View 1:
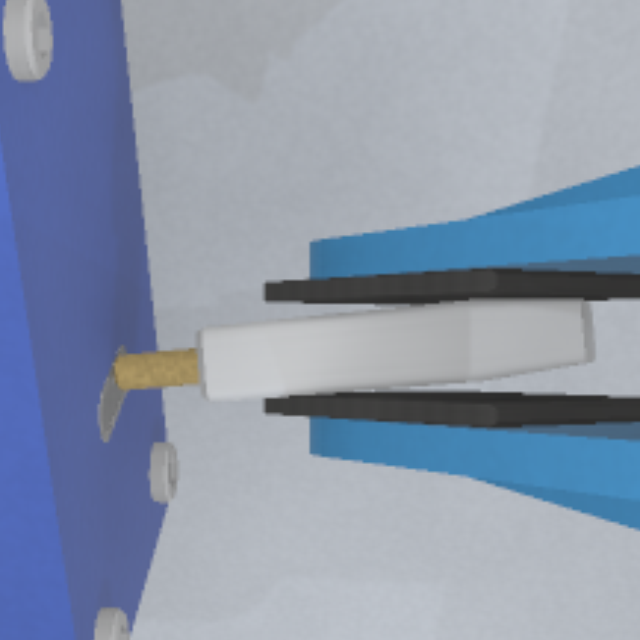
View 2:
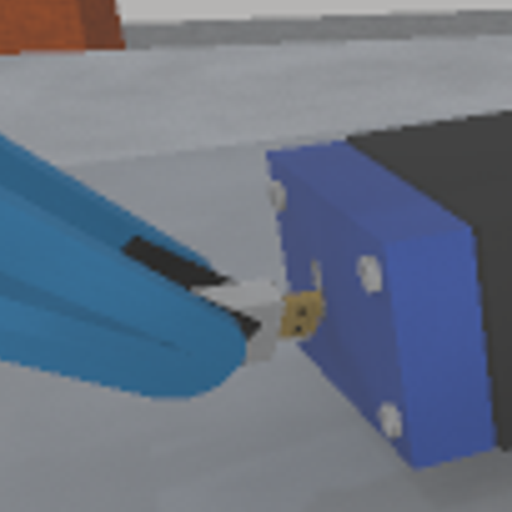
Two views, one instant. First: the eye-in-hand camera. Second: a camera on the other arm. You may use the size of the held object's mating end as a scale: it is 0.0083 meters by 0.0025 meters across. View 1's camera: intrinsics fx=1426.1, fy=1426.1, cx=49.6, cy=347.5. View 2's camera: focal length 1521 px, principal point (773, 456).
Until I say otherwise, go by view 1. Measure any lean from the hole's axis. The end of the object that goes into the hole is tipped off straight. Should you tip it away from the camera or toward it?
toward
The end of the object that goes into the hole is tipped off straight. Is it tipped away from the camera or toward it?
away
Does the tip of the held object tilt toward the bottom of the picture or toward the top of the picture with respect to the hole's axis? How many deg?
5° down
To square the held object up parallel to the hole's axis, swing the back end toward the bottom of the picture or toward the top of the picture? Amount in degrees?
5° down
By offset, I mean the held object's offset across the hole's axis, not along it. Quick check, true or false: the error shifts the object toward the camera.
False
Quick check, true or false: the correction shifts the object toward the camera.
True
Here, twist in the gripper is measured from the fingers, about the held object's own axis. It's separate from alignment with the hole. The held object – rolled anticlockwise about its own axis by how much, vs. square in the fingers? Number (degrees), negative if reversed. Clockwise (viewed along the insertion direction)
0
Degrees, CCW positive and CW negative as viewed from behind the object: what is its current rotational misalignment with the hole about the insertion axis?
-28°
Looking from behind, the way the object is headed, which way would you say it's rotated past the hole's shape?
Clockwise.
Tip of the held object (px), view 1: (133, 372)
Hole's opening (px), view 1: (114, 392)
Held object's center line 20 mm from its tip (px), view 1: (412, 347)
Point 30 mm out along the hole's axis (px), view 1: (563, 396)
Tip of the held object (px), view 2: (317, 311)
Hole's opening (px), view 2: (319, 290)
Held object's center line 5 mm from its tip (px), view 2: (285, 317)
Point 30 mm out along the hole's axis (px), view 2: (108, 333)
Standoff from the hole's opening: 0.8 mm
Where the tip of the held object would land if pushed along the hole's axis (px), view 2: (322, 310)
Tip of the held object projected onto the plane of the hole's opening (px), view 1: (123, 372)
